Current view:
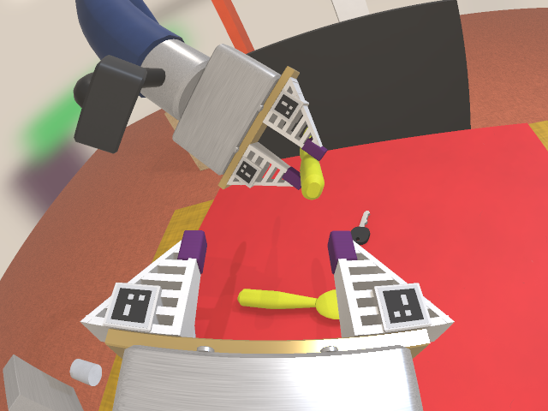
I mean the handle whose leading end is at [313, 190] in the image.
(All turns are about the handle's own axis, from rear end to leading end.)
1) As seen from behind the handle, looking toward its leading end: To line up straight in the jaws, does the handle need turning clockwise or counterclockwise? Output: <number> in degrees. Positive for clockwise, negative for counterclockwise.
-16
